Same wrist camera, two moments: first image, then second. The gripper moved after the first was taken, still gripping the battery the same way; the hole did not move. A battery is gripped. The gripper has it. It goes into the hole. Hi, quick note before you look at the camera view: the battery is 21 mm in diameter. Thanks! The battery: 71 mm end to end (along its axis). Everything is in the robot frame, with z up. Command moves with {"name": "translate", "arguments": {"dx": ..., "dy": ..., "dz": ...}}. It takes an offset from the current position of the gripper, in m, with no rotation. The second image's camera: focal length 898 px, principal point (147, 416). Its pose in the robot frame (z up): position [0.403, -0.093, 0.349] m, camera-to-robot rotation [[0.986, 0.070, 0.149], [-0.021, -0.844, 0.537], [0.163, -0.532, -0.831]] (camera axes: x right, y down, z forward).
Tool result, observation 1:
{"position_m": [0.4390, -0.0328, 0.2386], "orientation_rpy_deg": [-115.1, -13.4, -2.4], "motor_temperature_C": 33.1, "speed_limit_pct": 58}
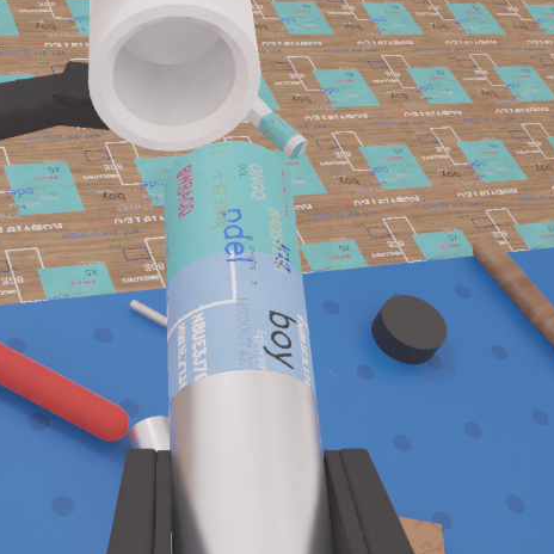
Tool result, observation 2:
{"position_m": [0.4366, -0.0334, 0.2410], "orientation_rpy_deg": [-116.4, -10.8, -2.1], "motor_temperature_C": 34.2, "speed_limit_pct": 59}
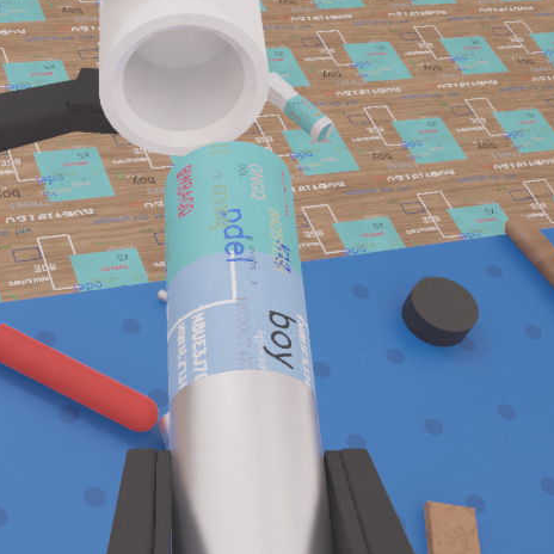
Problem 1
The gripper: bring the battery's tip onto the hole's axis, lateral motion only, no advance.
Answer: {"name": "translate", "arguments": {"dx": -0.0067, "dy": 0.0000, "dz": 0.0014}}
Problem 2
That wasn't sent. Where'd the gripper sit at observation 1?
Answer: [0.4390, -0.0328, 0.2386]
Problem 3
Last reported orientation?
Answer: [-116.4, -10.8, -2.1]
